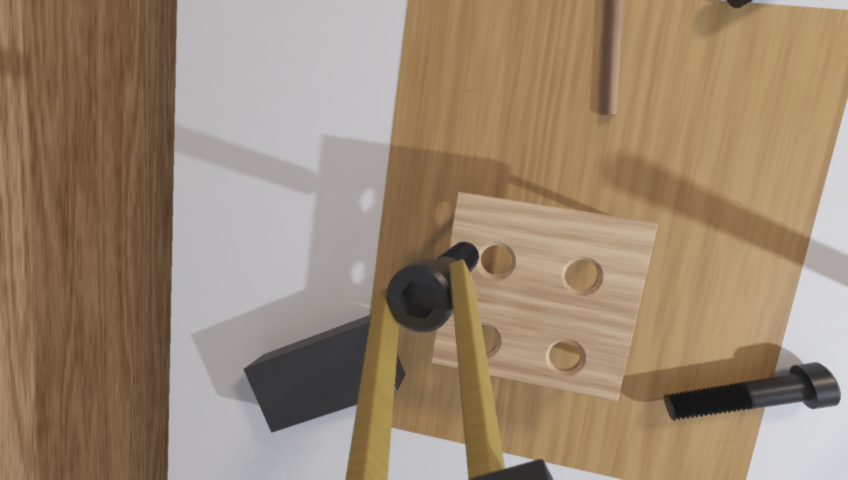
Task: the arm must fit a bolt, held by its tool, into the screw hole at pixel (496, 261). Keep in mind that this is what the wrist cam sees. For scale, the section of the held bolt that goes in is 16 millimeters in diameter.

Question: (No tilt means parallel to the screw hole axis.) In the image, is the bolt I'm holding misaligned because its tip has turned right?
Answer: Yes

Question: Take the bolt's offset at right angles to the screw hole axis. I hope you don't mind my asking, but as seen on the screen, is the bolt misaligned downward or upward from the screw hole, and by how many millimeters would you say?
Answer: Upward, 3.8 mm

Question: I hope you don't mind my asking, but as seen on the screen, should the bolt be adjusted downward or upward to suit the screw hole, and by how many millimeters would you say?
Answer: Downward, 3.8 mm

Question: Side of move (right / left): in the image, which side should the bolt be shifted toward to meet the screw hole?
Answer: Right
